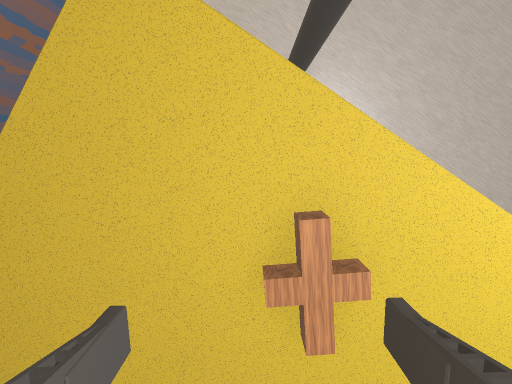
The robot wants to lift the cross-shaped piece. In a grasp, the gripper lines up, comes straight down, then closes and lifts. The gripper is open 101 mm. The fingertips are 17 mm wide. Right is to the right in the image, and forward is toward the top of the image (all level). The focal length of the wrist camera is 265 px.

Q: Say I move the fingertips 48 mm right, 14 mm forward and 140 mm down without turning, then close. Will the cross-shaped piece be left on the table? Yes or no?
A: No

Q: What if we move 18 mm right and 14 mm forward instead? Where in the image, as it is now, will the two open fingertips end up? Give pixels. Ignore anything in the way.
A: (173, 294) and (432, 286)

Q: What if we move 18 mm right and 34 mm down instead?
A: (192, 285) and (385, 280)

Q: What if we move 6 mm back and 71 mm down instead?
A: (179, 266) and (331, 261)

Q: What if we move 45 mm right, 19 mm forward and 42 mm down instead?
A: (246, 244) and (431, 239)
